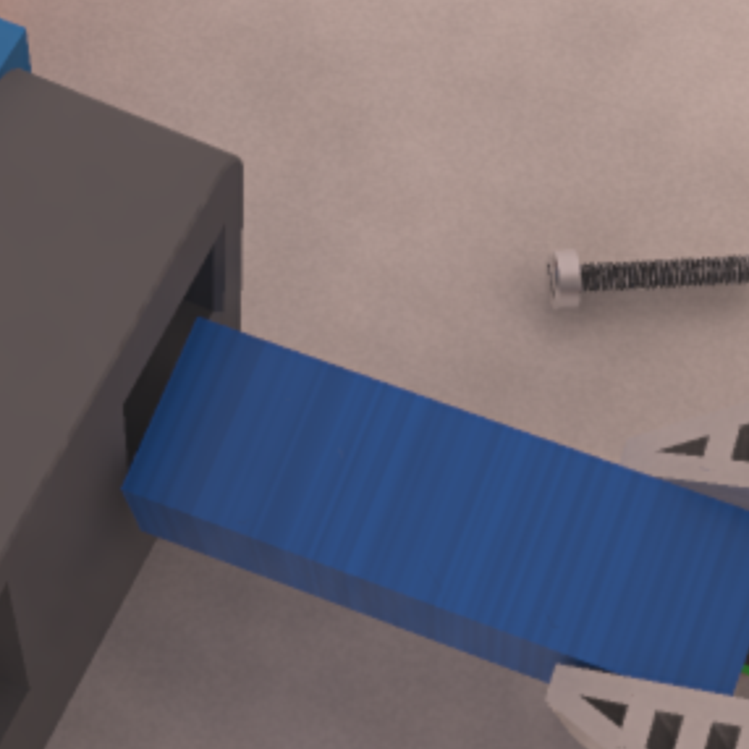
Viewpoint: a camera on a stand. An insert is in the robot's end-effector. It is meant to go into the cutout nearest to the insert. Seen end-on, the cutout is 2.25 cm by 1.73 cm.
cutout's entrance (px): (176, 355)
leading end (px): (169, 425)
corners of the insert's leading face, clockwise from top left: (197, 316), (213, 367), (141, 530), (120, 488)
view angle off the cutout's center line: 77°
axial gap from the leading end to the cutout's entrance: 1.6 mm
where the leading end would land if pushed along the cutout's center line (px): (155, 419)
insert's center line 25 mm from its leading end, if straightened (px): (376, 514)
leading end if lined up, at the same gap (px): (189, 361)
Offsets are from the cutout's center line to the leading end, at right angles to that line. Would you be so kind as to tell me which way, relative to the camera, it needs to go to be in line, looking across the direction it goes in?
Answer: Toward the camera
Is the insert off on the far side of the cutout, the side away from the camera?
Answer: Yes
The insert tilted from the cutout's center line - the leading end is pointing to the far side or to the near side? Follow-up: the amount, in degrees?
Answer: 1° to the far side
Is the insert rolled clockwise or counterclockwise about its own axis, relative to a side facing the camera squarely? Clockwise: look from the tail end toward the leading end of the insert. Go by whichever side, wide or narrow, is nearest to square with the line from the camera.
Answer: clockwise
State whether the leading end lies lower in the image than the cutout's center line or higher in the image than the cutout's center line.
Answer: lower
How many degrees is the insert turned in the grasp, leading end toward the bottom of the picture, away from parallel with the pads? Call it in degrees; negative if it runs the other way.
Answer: -3
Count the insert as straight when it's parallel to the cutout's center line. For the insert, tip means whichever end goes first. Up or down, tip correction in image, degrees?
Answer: Up 3°
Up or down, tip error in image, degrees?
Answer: Down 3°
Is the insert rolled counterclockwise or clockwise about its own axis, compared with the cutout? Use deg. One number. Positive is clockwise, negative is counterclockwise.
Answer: -10
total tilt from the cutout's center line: 3°
